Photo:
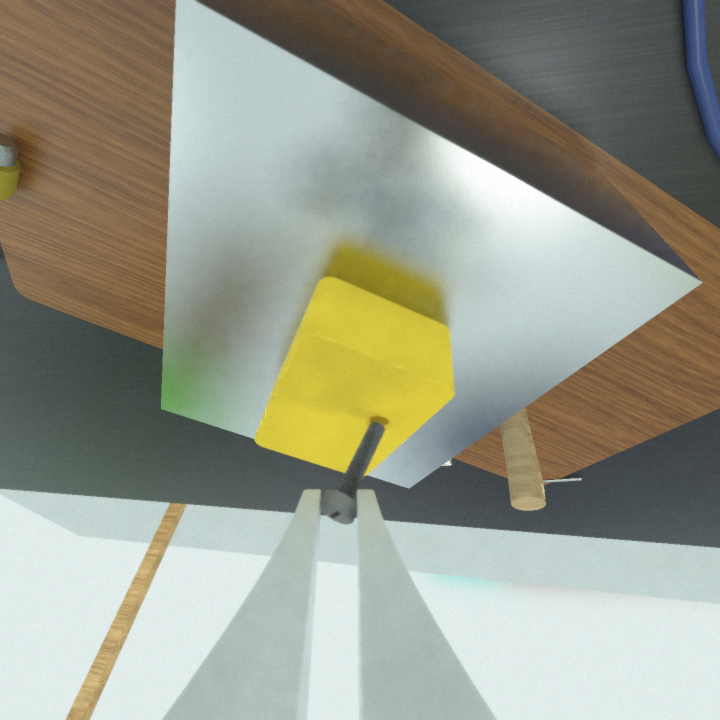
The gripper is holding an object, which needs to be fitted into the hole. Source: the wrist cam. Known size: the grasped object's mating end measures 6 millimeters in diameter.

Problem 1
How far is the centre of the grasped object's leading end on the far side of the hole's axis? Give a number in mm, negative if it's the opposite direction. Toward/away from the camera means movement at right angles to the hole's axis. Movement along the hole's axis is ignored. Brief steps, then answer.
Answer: Tip at [377, 426], hole at [378, 423]
Gap along the axis ≈ 3.4 mm
Pushed straight in, it lands at [378, 418]
Its miss has a component of 5.2 px towards the camera
Scale that way ≈ 1.54 px/mm
Offset = 5.2 / 1.54 = 3.4 mm
Answer: -3.4

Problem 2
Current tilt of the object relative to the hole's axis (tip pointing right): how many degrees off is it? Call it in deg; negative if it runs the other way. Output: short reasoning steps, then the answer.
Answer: Tip at [377, 426]
30 mm back along its center line: [340, 503]
If it were straight, that would be at [369, 512]
The difference has a component of 29.4 px left
At about 3.33 px/mm, that's 29.4 / 3.33 = 8.8 mm
Its rear end leans asin(8.8 / 30) = 17° that way, so its tip points right
Answer: +17
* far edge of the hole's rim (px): [378, 429]
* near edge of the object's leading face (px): [378, 421]
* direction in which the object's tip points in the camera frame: [0.41, -0.65, 0.64]
